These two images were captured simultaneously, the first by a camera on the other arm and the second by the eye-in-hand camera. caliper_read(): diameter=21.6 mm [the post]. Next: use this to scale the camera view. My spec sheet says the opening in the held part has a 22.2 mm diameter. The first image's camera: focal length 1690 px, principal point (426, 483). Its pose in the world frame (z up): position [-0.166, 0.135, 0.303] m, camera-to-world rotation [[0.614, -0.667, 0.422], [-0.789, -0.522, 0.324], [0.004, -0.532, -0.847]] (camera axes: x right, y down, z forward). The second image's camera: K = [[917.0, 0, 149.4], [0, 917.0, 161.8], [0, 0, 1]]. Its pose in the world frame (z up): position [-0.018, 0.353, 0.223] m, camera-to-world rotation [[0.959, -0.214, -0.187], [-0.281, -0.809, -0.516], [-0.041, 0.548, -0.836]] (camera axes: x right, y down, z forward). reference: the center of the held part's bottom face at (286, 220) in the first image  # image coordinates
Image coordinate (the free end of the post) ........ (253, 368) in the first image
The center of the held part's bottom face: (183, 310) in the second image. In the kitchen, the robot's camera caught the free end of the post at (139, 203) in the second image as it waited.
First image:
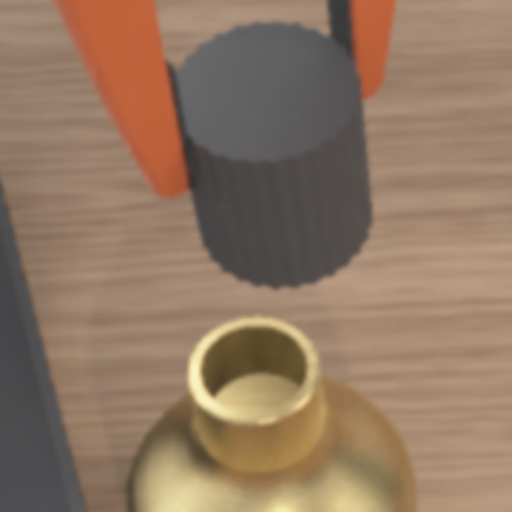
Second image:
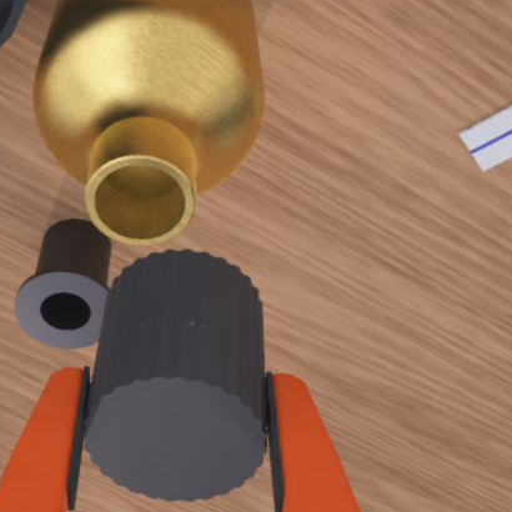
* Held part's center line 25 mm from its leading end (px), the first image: (267, 101)
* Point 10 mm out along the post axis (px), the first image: (248, 330)
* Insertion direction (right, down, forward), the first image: [0.00, 0.53, 0.85]
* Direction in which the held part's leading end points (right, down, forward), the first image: [0.03, 0.51, 0.86]
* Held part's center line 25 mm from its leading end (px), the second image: (175, 430)
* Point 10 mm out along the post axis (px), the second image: (137, 235)
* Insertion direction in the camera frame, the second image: [0.04, -0.55, 0.84]
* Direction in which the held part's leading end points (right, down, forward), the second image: [0.08, -0.54, 0.84]
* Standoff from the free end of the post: 30.2 mm
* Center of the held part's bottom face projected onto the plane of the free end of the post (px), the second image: (185, 203)
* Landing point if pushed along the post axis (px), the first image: (298, 342)
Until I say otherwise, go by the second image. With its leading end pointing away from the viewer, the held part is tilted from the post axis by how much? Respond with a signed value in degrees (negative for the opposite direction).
0
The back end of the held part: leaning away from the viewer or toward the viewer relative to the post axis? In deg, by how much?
0°
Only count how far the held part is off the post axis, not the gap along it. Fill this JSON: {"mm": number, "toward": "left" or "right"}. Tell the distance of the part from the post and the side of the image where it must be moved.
{"mm": 8.8, "toward": "left"}
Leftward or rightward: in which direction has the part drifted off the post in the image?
Rightward
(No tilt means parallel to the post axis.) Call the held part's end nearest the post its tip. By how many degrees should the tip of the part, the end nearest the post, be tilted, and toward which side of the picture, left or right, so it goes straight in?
2° to the left
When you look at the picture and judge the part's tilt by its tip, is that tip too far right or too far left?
The tip is too far right.
